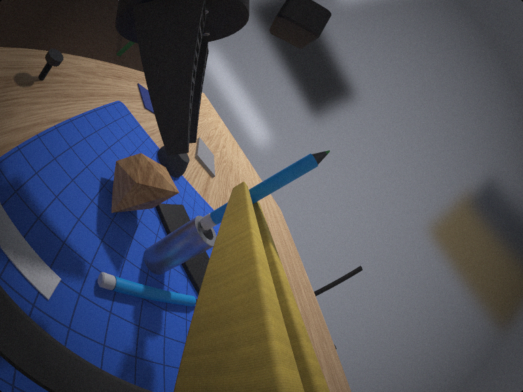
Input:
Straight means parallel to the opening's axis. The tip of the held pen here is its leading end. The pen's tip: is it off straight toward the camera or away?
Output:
Away, by 2°.
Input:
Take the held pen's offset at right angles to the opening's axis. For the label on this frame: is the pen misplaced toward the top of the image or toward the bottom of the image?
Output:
Top
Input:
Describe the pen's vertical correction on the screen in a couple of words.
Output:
Move it down
